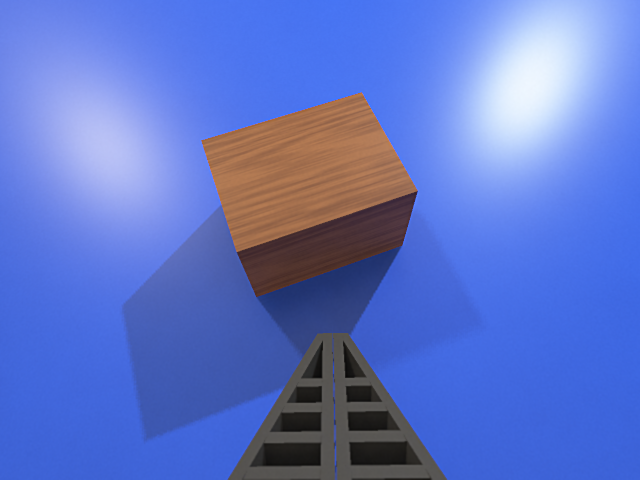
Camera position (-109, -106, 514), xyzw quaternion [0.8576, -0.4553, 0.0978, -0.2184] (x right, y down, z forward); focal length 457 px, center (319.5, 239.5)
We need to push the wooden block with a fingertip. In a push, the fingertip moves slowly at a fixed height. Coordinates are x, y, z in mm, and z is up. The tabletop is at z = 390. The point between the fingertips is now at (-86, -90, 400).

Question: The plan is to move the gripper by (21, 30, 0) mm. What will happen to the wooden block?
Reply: It slides, and turns clockwise by about 20° (seen from above).

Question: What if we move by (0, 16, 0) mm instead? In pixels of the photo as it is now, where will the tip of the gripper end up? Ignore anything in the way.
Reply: (280, 316)

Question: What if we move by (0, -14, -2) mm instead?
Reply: (380, 385)

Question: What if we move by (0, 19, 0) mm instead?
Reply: (271, 310)
